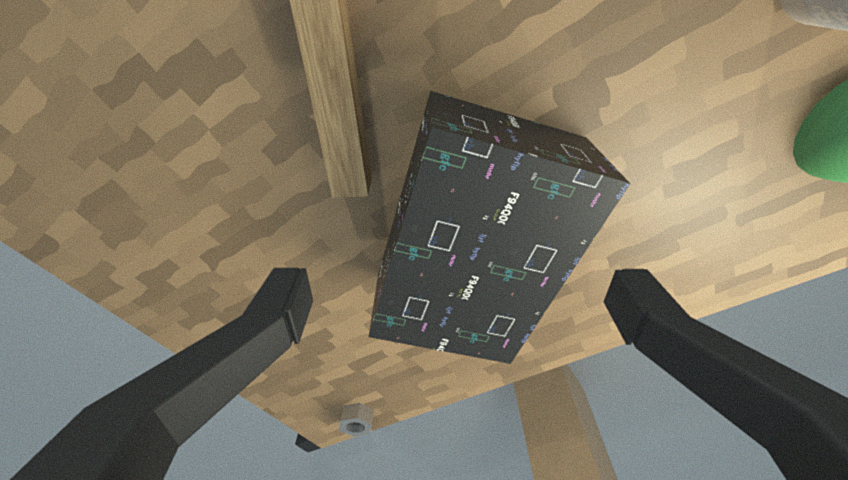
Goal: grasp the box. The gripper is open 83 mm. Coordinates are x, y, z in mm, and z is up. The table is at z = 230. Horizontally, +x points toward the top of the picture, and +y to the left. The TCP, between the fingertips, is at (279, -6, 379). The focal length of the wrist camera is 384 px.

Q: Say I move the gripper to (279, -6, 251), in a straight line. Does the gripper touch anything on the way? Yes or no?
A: Yes

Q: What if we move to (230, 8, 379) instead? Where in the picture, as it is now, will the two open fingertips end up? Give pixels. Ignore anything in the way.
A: (296, 388) and (531, 389)

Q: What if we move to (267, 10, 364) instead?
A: (281, 279) and (533, 280)

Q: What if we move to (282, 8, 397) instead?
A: (233, 327) and (584, 328)

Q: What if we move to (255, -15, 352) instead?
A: (363, 283) and (586, 284)
